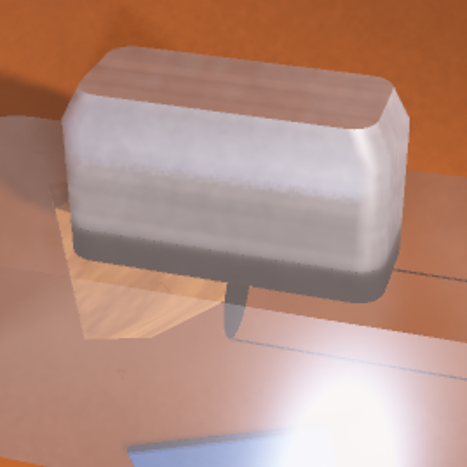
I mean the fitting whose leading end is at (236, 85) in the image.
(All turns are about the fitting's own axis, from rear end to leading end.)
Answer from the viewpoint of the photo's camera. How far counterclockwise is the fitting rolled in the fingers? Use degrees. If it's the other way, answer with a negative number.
-16
